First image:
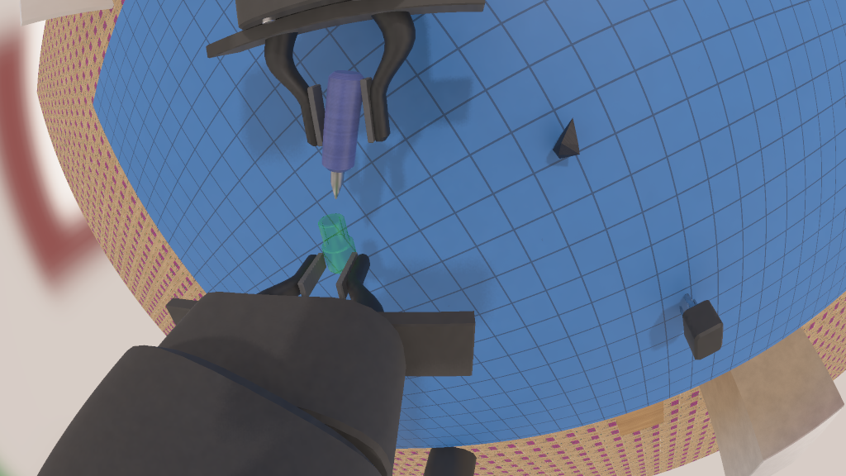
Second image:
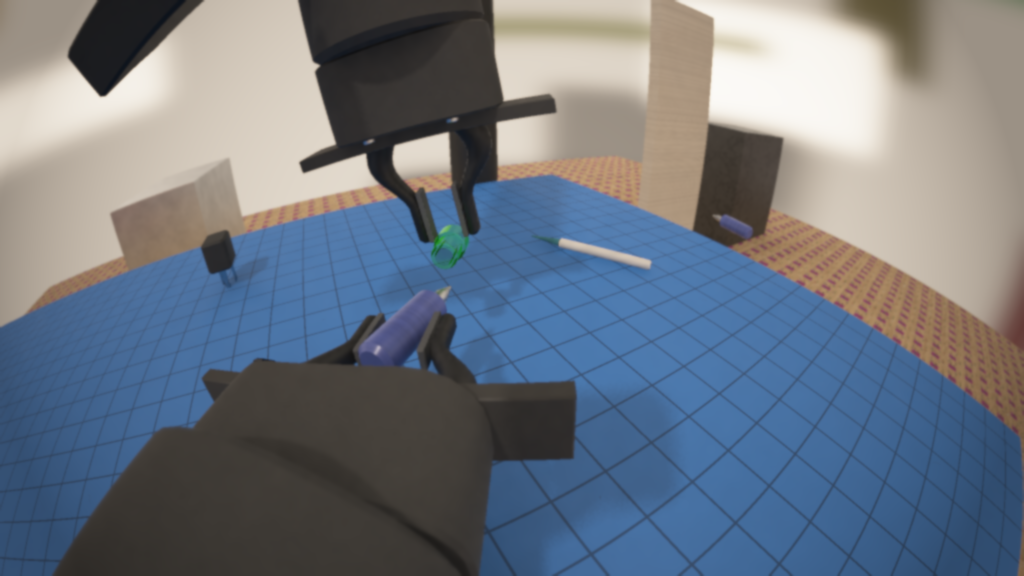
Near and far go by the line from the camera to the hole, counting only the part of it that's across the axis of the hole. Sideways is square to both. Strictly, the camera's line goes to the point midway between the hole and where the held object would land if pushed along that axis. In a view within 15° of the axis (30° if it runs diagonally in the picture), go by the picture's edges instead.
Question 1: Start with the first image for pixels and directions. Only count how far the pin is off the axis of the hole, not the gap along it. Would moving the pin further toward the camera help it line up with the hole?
Yes
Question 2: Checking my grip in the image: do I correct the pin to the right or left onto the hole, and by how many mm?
Left, 4.5 mm
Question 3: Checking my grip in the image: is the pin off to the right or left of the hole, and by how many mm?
Right, 4.5 mm
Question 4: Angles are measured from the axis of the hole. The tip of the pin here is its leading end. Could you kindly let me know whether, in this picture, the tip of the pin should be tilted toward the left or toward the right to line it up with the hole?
The tip should be tilted toward the right.
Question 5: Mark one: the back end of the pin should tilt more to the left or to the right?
left
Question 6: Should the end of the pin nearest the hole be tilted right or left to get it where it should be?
right
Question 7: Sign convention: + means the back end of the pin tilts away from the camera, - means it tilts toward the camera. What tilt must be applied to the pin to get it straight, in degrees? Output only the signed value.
+8
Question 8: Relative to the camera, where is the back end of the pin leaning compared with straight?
Toward the camera
